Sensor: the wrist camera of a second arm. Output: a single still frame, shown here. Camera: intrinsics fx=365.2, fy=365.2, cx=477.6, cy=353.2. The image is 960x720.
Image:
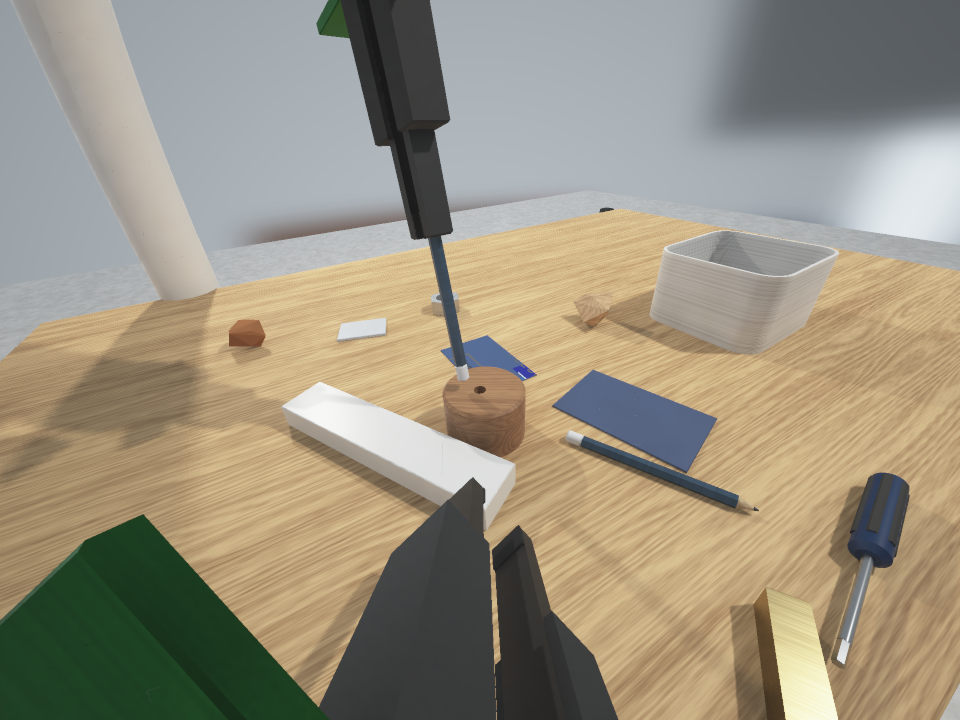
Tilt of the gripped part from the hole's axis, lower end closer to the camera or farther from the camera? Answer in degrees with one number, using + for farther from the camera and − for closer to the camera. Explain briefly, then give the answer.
Lower end at (463, 379)
50 mm back along its center line: (448, 306)
If it were straight, that would be at (457, 311)
The difference has a component of 6.9 px farther from the camera
At about 0.7 px/mm, that's 6.9 / 0.7 = 9.9 mm
Its back end leans asin(9.9 / 50) = 11° that way, so its lower end points closer to the camera
Answer: -11

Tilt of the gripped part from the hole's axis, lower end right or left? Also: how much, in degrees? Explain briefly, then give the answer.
Lower end at (463, 379)
50 mm back along its center line: (448, 306)
If it were straight, that would be at (457, 311)
The difference has a component of 9.1 px left
At about 1.66 px/mm, that's 9.1 / 1.66 = 5.5 mm
Its back end leans asin(5.5 / 50) = 6° that way, so its lower end points right
Answer: right, 6°

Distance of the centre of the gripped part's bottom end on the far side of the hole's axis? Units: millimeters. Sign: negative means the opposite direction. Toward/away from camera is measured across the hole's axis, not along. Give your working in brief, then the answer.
Lower end at (463, 379), hole at (479, 389)
Gap along the axis ≈ 7.4 mm
Pushed straight in, it lands at (464, 388)
Its miss has a component of 2.8 px farther from the camera
Scale that way ≈ 0.91 px/mm
Offset = 2.8 / 0.91 = 3.1 mm
Answer: +3.1
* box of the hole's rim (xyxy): [473, 386, 486, 393]
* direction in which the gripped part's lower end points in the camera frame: [0.17, 0.92, 0.35]
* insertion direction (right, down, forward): [0.05, 0.85, 0.53]
